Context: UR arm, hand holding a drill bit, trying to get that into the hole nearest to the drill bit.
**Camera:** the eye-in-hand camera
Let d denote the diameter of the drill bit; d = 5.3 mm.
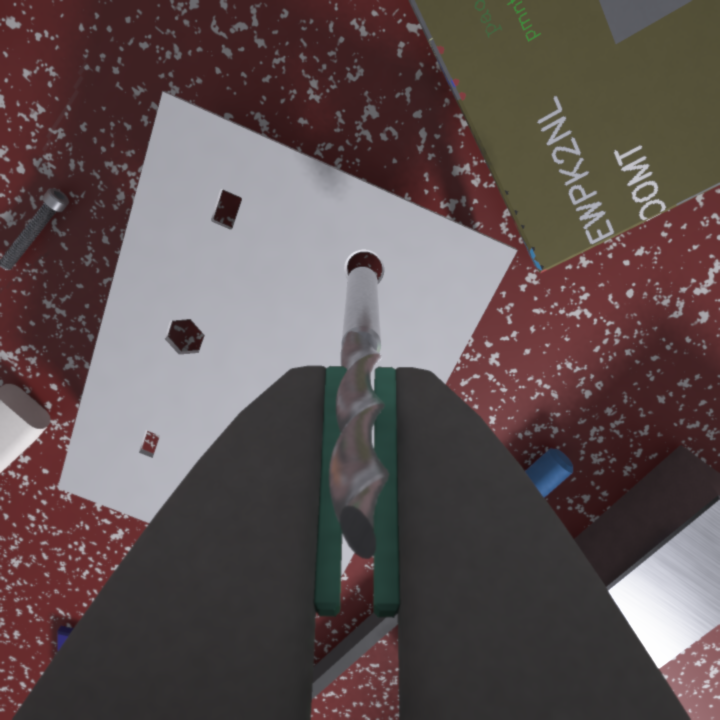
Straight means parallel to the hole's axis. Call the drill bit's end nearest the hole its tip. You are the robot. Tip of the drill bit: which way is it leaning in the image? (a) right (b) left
b
